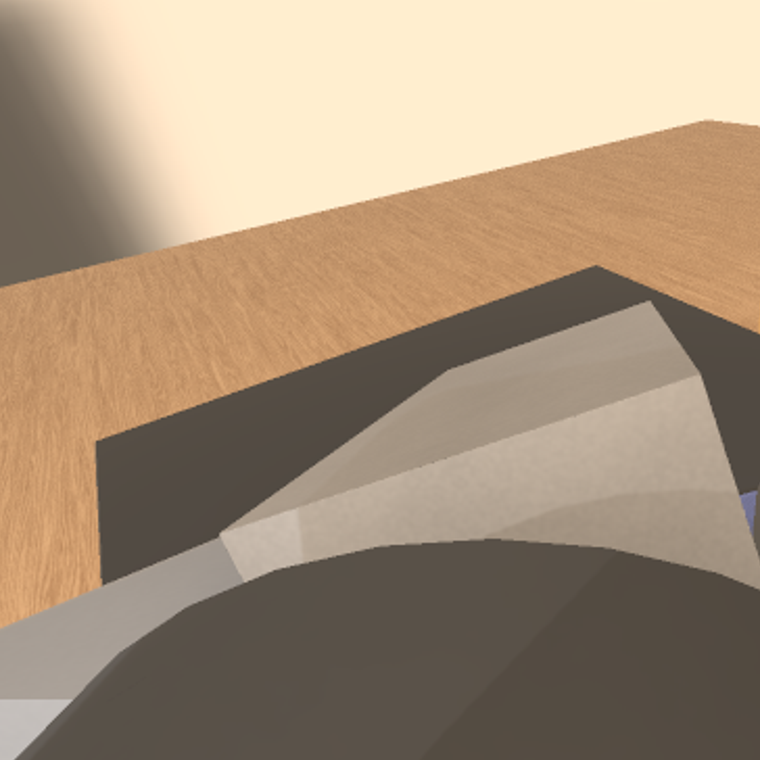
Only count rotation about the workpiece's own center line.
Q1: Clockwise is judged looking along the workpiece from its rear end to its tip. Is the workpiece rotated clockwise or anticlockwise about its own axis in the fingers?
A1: Anticlockwise
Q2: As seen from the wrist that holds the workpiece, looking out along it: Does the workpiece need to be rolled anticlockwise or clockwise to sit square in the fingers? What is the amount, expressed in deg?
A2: Clockwise, 19°
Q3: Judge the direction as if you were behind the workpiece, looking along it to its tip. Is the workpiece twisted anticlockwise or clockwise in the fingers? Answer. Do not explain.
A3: Anticlockwise
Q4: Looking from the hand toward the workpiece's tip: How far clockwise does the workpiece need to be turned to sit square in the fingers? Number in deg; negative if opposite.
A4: +19
